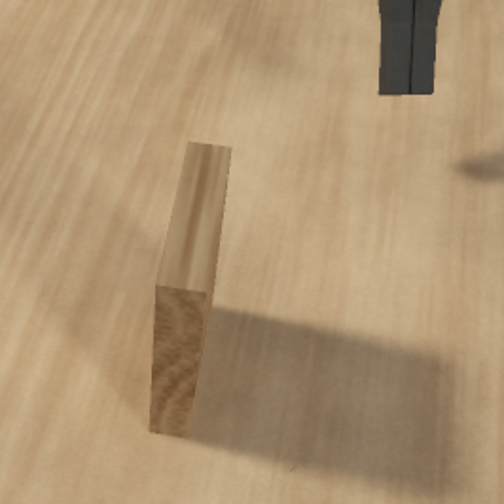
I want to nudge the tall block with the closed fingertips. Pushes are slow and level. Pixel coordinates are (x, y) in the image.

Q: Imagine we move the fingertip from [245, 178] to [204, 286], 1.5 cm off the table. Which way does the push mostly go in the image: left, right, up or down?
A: down

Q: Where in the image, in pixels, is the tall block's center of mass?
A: [188, 296]

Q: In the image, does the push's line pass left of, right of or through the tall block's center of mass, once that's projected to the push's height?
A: Through it

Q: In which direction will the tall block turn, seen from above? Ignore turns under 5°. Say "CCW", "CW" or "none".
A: none
